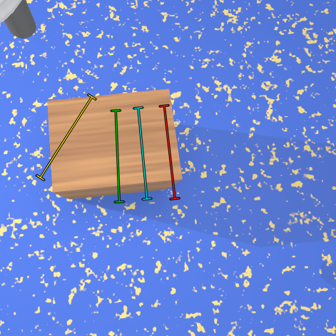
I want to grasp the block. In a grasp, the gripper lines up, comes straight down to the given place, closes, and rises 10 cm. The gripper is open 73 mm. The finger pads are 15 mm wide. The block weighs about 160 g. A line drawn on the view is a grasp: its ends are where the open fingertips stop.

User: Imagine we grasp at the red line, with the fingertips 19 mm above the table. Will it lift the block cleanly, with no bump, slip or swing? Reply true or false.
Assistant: true
